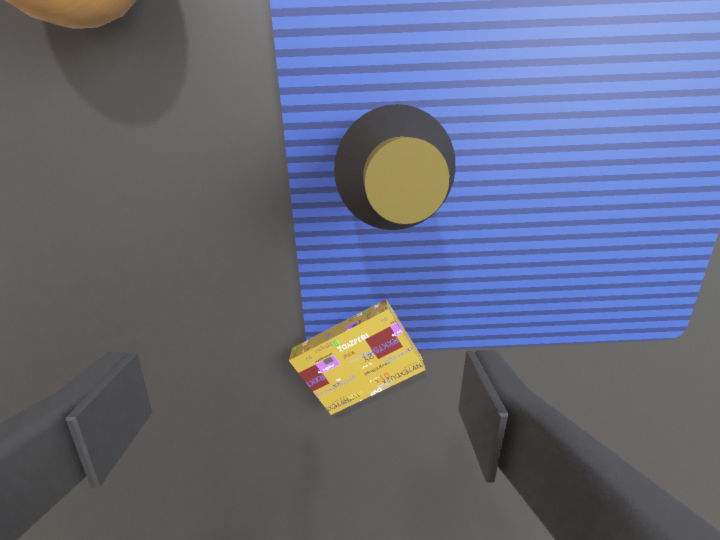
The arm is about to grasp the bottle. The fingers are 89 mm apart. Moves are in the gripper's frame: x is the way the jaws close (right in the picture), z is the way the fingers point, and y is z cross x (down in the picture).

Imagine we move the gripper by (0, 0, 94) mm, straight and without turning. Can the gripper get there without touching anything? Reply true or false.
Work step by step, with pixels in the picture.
Path of the gripper's tip: (305, 381) to (326, 265)
Height above the table: 157 mm to 63 mm
Nothing is in the way.
Answer: true

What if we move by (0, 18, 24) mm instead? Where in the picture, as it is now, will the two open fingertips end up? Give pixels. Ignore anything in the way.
(191, 380) and (437, 378)
